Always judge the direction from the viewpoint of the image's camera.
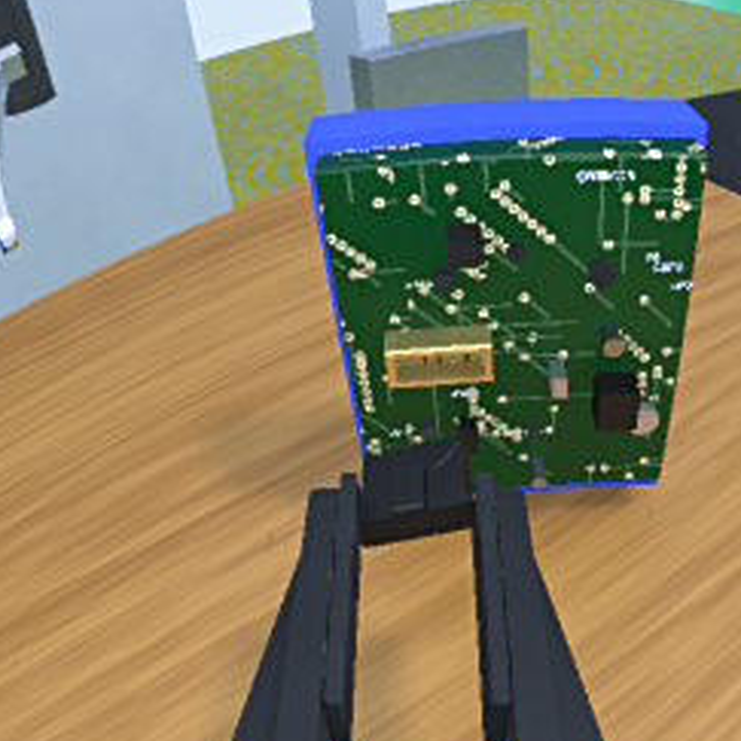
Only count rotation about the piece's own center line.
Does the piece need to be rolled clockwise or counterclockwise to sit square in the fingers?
clockwise
